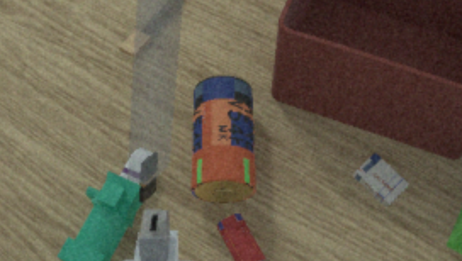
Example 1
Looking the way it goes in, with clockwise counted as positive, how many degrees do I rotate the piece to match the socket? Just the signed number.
-22
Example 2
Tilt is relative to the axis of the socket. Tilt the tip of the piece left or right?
Right
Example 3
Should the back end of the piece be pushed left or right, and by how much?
Left, 6°
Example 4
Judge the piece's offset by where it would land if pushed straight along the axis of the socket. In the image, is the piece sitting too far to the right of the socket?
No
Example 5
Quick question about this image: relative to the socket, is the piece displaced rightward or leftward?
It's displaced leftward.
